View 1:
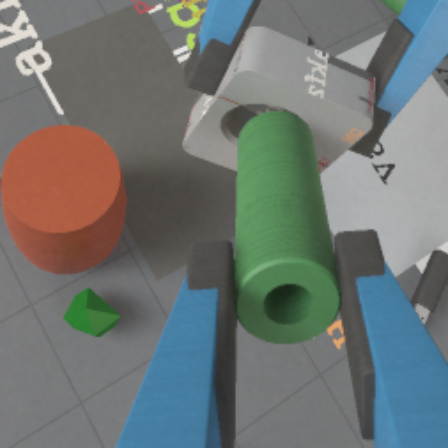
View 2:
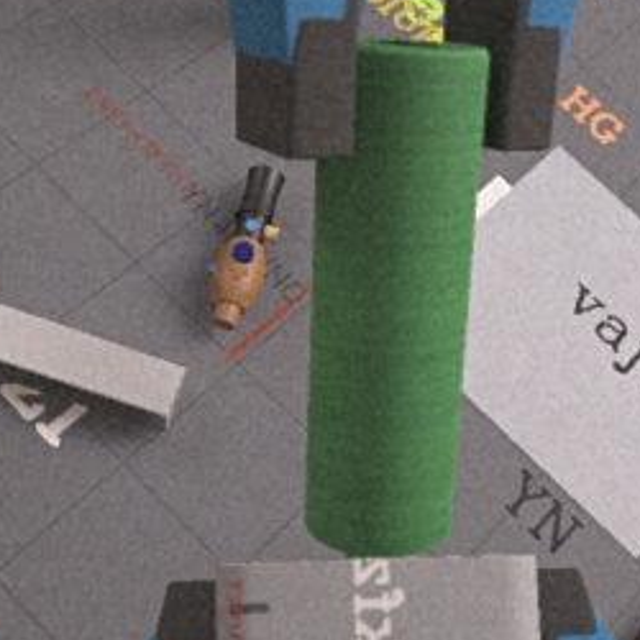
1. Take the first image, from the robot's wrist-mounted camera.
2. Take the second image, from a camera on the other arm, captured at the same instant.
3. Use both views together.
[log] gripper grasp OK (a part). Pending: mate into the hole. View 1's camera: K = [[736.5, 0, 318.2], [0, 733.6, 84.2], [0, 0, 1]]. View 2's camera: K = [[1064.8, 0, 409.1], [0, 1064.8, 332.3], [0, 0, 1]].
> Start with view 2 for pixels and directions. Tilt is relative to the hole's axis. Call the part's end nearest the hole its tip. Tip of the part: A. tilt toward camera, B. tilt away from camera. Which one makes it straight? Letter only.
A
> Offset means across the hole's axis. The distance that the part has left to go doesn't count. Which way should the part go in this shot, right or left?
It should go right.
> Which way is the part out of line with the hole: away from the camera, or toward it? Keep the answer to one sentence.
It is out of line toward the camera.
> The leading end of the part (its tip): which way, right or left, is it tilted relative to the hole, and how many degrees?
Left, 4.4°
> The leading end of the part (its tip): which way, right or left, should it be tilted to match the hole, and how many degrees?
Right, 4.4°
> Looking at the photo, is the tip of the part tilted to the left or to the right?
To the left.
